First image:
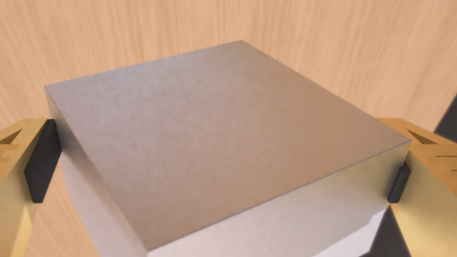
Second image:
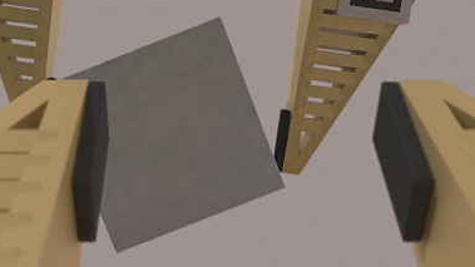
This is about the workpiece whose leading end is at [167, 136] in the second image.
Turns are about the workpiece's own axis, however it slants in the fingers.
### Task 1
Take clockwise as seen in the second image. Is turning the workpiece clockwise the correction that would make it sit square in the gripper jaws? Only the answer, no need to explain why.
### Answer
yes
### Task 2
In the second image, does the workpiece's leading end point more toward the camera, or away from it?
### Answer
toward
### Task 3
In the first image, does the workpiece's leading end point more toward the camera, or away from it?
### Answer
toward
